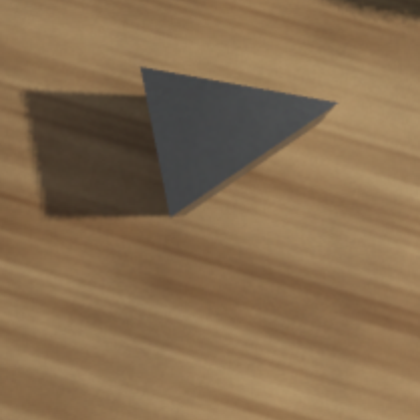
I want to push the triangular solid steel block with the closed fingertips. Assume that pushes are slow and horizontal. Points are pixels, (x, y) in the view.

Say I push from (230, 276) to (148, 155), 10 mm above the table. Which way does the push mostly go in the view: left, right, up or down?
up

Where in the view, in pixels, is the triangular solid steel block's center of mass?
(218, 137)

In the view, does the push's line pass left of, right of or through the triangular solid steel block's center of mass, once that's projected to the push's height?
Left of it

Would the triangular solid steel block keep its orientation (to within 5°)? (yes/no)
no
